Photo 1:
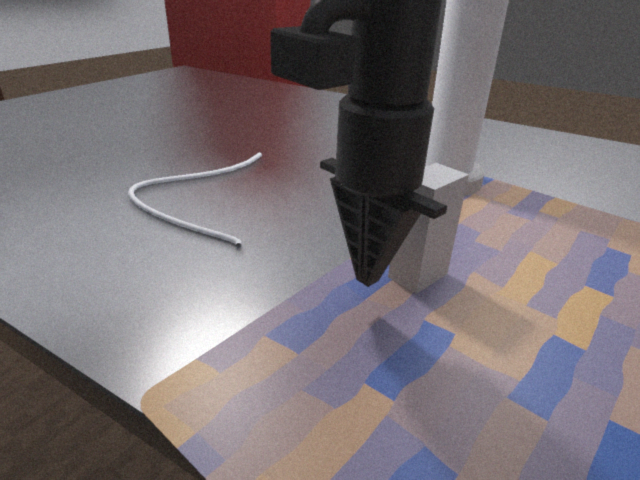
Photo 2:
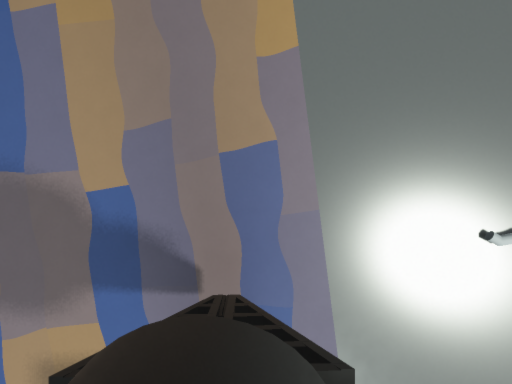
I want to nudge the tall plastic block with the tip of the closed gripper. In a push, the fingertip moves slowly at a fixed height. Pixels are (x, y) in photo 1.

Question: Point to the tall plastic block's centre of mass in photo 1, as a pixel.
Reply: (426, 228)
